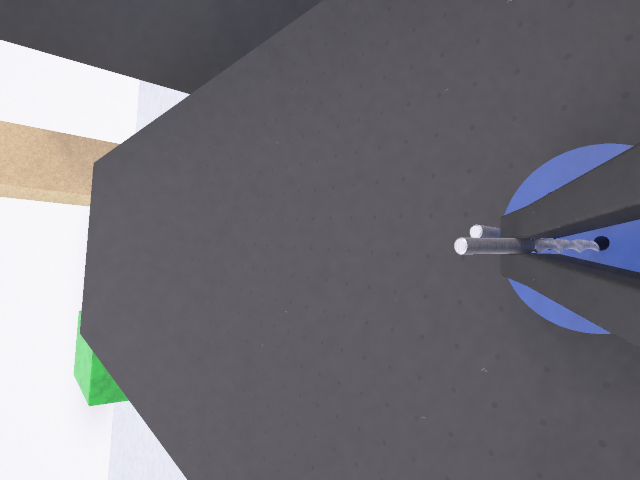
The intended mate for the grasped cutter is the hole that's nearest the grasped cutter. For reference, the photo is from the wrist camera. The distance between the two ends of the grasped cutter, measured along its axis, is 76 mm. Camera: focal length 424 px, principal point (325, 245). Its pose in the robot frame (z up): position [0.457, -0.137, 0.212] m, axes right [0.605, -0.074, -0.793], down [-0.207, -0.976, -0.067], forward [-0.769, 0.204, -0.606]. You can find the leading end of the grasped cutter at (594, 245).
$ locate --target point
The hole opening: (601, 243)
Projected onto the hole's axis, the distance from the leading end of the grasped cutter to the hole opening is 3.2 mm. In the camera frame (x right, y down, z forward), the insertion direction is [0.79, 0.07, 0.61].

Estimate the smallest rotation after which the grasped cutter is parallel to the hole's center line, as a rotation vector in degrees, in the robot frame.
[-2, 8, 0]
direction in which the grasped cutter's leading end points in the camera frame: [0.87, 0.00, 0.50]

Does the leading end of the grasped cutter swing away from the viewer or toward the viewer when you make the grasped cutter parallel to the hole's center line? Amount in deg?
away, 7°

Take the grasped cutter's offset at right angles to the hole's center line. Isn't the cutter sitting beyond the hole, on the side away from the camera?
Yes

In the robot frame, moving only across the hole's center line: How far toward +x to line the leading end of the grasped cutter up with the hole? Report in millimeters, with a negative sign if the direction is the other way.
+1.4

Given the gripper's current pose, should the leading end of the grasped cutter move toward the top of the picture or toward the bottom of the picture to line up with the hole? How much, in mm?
up, 1.5 mm

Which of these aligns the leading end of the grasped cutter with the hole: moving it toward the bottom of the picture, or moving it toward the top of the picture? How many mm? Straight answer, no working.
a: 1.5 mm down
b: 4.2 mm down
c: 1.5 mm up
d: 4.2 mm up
c
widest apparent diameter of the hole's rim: 16 px
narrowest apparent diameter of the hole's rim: 14 px

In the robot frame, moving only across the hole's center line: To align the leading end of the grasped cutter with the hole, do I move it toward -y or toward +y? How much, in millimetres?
+y, 1.1 mm

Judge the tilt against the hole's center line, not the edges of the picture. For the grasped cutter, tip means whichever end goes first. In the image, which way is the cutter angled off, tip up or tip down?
Tip up

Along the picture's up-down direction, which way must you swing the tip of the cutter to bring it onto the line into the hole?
Downward

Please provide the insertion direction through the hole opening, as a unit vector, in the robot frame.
[0.00, 0.00, -1.00]
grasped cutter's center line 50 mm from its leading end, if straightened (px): (532, 235)
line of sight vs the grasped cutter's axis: 28°

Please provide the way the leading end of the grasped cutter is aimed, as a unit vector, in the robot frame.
[0.14, 0.04, -0.99]
